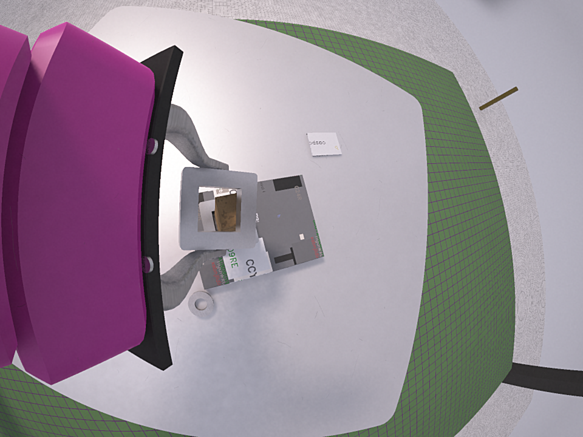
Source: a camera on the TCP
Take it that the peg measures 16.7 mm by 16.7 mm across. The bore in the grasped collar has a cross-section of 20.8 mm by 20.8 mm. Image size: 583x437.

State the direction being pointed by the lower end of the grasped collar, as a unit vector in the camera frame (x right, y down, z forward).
[-0.57, -0.02, 0.82]
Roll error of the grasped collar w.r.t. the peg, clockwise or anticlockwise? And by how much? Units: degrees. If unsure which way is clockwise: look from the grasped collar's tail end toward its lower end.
clockwise, 12°
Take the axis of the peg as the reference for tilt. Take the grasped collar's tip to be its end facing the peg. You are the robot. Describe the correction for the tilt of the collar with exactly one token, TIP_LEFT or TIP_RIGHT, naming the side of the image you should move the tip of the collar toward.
TIP_RIGHT
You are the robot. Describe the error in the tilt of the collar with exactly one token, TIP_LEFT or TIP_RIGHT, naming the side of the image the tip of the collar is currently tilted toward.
TIP_LEFT
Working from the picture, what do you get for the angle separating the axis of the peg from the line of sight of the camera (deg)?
13°
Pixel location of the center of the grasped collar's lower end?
(216, 209)
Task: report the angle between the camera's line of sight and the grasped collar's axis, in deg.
15°
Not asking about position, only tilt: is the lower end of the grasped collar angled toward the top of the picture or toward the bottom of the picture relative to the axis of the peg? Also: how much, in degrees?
up, 10°
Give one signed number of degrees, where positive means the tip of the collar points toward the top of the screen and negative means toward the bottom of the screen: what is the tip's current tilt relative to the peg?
10
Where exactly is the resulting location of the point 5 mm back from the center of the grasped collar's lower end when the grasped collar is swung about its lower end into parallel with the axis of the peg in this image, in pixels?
(216, 207)
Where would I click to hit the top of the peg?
(233, 209)
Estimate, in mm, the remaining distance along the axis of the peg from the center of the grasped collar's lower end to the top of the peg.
Unclear when looking along the axis: about 0 to 13 mm. A side view would settle it.
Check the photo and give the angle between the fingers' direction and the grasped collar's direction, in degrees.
49°
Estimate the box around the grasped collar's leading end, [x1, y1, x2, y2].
[178, 168, 252, 248]
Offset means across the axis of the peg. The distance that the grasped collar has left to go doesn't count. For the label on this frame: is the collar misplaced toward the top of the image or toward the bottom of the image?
Bottom
